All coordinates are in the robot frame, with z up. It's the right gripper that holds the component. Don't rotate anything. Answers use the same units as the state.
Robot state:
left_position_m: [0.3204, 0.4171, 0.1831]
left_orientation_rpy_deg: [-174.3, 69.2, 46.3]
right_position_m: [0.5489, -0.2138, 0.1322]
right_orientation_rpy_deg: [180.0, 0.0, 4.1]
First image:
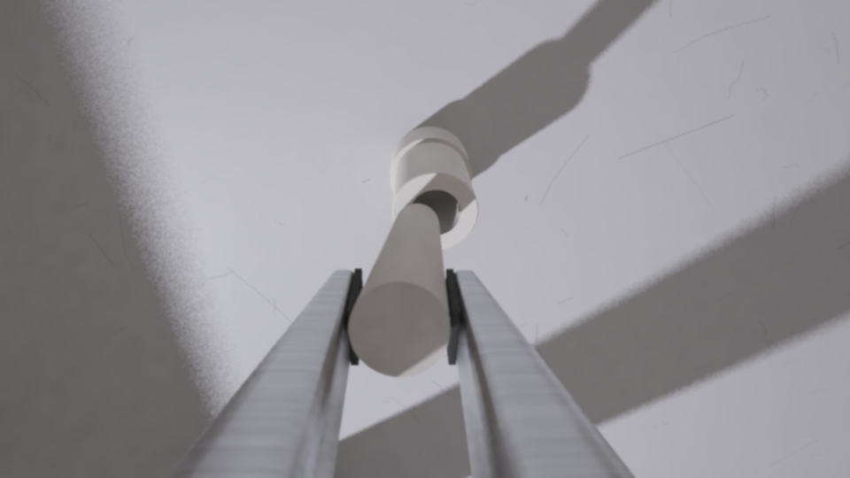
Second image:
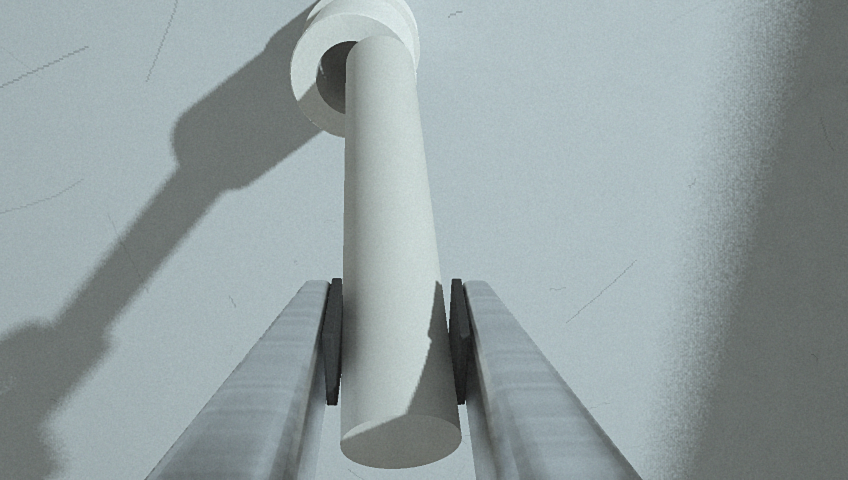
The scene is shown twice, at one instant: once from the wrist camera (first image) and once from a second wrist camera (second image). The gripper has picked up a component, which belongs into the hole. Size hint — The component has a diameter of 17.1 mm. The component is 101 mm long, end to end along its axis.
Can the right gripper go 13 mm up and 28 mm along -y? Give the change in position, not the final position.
[0.0000, -0.0280, 0.0130]
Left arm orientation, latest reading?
[-174.3, 69.2, 46.3]
